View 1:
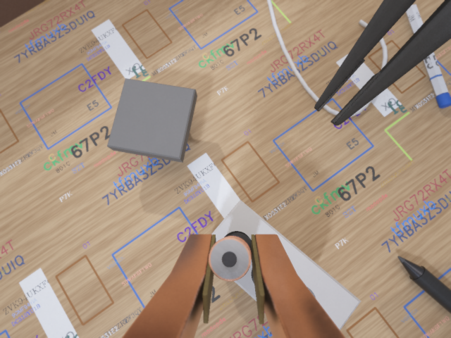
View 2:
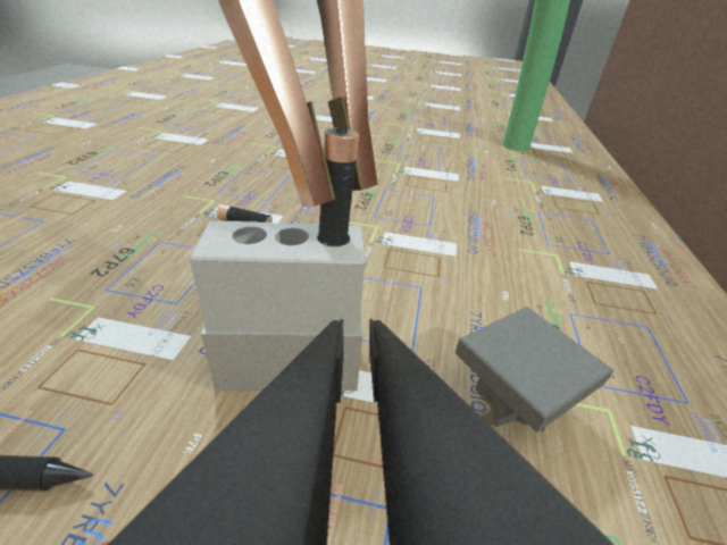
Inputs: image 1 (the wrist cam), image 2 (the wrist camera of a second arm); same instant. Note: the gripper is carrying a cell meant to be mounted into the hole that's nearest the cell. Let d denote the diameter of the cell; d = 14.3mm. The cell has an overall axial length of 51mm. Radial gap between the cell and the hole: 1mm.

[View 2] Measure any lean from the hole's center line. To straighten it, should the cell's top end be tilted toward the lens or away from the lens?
Toward the lens, 3 degrees.
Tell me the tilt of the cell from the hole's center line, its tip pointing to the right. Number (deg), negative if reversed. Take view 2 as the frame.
-3
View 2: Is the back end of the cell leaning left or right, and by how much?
Right, 3°
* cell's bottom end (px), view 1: [238, 247]
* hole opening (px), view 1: [236, 247]
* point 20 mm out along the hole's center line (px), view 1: [237, 250]
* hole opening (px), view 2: [333, 237]
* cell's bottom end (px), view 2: [333, 237]
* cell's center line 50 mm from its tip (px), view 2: [341, 132]
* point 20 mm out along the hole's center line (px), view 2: [334, 200]
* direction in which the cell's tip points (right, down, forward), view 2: [-0.12, 0.83, 0.55]
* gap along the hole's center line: 1 mm
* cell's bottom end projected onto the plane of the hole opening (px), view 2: [332, 238]
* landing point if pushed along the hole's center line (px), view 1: [237, 247]
